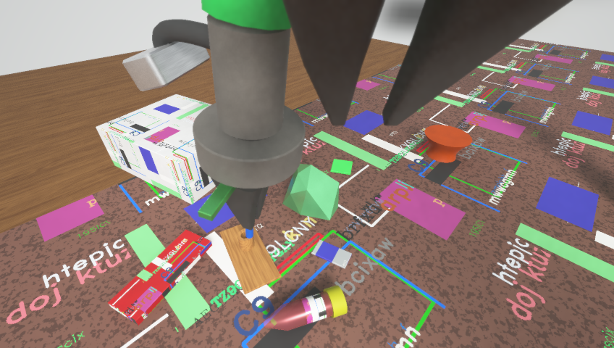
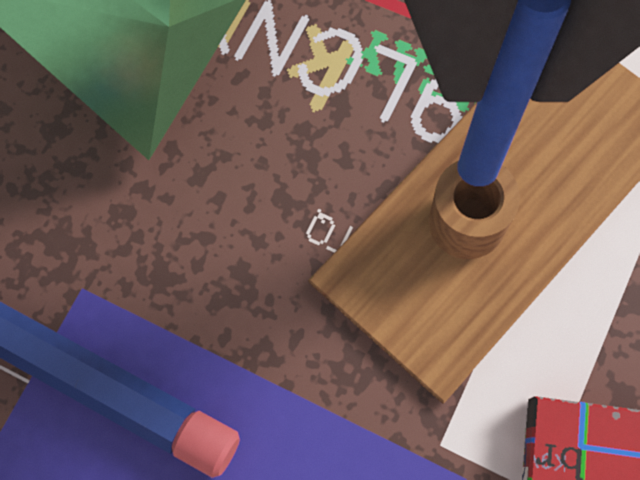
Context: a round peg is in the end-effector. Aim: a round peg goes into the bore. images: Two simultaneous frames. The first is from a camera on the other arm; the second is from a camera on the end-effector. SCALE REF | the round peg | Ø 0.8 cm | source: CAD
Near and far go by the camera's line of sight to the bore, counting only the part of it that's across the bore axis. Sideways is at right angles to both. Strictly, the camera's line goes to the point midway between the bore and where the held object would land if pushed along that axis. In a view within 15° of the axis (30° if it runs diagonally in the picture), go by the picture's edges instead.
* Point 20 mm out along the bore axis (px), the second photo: [491, 158]
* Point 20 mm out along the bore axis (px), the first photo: [242, 221]
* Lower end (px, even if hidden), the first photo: [249, 235]
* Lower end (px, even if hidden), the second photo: [477, 169]
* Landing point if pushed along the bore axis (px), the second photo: [476, 170]

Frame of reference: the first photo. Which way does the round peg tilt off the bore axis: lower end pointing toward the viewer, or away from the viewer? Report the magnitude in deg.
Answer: Away, 7.3°

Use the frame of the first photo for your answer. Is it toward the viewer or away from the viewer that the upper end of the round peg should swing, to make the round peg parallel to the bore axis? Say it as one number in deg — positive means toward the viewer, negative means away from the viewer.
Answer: -7.3
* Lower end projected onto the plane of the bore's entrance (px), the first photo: [249, 235]

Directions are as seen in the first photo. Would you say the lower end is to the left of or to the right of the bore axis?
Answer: Right
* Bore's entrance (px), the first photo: [245, 234]
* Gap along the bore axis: 0.6 mm

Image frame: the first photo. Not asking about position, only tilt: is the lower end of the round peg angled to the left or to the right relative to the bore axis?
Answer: Left

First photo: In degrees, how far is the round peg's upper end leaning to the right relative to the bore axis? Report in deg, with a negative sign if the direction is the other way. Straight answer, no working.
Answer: 4.4
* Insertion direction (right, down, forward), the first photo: [-0.01, 0.79, 0.61]
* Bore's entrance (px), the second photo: [477, 196]

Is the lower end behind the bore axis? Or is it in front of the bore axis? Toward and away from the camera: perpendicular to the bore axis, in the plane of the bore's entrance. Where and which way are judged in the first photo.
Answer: In front

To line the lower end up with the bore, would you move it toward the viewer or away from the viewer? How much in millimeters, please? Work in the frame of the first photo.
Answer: Away, 3.1 mm
